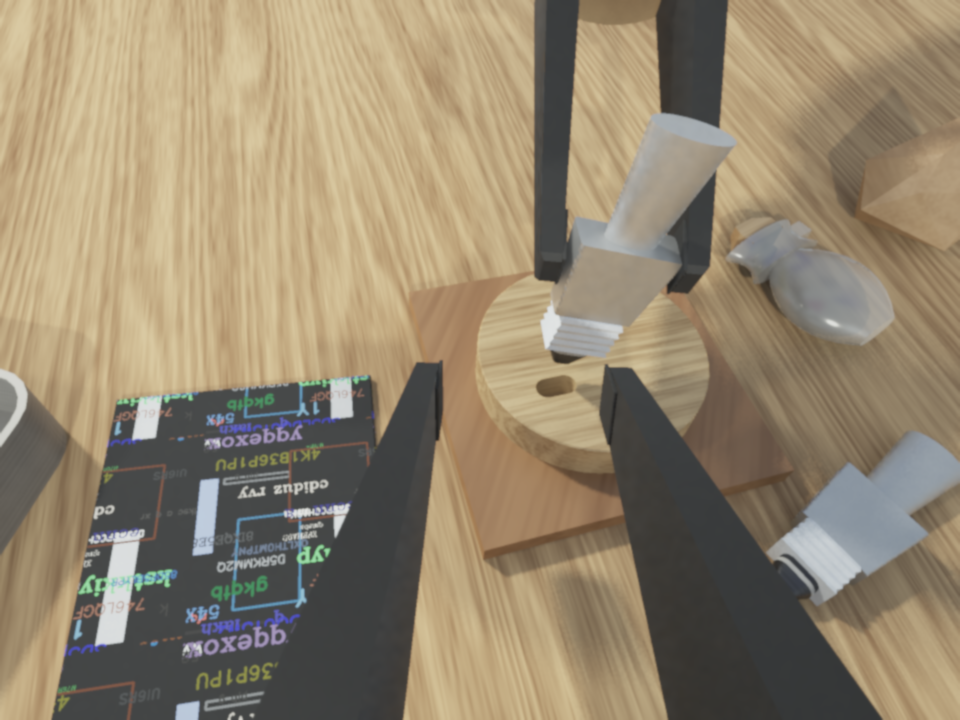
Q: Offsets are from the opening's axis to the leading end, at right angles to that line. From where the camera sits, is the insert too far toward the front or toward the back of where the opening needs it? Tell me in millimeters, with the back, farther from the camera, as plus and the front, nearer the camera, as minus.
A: +4.7 mm

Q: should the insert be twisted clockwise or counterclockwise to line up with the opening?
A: counterclockwise

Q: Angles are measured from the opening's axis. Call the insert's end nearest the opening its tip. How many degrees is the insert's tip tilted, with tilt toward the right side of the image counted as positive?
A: -12°

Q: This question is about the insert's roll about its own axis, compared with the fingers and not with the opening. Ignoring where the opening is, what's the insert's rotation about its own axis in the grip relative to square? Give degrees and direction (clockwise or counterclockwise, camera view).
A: 8° counterclockwise

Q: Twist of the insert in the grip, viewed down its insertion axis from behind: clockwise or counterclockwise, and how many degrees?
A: Counterclockwise 8°

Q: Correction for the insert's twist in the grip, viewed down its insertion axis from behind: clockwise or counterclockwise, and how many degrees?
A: Clockwise 8°

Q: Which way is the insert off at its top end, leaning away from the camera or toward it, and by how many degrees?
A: Away from the camera, 8°

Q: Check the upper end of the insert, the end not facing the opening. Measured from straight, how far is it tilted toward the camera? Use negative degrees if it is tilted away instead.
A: -8°
